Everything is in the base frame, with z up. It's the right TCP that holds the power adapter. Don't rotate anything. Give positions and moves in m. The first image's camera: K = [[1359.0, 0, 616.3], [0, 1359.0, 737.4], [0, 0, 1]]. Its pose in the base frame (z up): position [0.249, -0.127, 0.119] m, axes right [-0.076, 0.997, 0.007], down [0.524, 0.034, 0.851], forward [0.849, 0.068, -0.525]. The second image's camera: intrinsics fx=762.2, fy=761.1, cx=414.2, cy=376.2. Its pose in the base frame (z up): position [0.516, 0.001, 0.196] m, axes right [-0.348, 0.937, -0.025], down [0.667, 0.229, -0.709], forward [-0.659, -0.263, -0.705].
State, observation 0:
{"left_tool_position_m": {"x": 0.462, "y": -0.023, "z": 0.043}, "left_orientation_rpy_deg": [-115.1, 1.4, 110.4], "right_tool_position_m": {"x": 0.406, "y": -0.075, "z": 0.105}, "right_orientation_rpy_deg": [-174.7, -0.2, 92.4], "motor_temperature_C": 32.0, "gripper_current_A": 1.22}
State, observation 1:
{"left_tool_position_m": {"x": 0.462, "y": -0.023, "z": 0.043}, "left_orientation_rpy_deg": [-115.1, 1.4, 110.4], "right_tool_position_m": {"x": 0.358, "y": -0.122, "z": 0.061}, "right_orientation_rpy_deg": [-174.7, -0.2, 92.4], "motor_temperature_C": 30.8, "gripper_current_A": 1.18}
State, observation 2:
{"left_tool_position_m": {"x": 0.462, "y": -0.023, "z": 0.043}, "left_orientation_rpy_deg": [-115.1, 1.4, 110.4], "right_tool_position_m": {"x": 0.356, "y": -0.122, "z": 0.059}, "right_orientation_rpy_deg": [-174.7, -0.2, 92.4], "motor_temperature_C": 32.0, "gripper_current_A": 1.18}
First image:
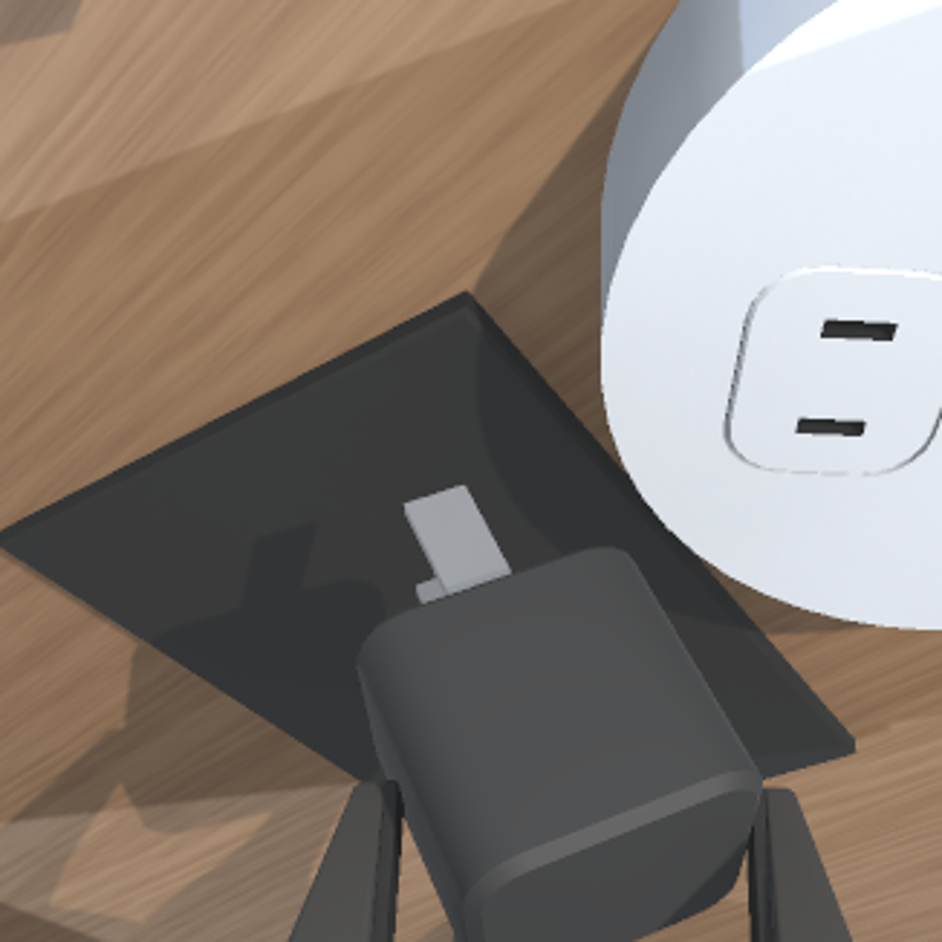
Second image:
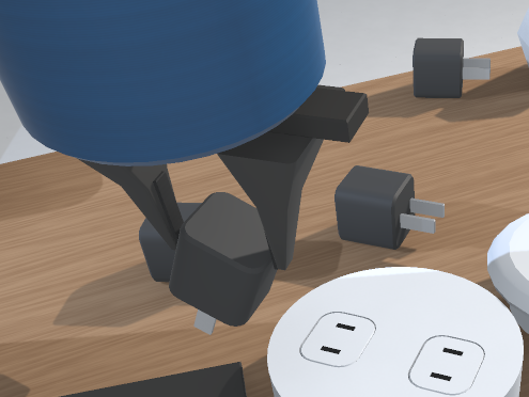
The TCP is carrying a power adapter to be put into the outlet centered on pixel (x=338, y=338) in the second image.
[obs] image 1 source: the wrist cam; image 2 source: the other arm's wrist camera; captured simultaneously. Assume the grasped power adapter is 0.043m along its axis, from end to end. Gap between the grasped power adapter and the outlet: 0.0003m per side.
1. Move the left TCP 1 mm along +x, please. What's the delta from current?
{"x": 0.001, "y": 0.000, "z": 0.000}
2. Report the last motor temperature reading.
32.0 C
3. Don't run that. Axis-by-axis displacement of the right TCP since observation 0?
{"x": -0.050, "y": -0.047, "z": -0.046}
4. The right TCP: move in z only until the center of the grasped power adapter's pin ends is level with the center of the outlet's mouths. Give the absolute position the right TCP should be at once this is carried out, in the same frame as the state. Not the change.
{"x": 0.356, "y": -0.122, "z": 0.049}
